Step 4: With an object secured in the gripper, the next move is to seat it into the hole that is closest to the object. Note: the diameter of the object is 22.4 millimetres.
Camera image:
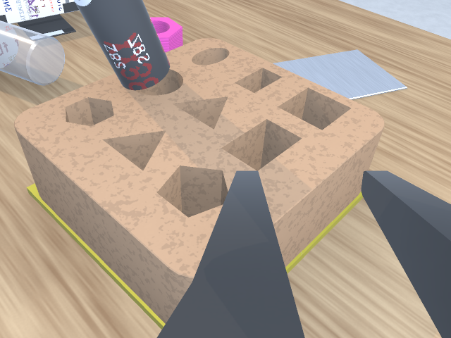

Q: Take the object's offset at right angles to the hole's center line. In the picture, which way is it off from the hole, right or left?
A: left
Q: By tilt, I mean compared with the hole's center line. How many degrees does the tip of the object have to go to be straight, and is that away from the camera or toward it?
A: 7.0°, toward the camera
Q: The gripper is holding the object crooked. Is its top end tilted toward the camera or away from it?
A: toward
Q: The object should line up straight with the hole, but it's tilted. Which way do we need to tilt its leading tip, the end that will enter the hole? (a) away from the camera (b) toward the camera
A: b
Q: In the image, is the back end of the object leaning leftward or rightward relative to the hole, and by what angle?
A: Leftward, 17.6°
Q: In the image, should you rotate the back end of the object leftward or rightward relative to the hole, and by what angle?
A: Rightward, 17.6°
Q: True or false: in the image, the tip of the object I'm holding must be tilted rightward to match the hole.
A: False
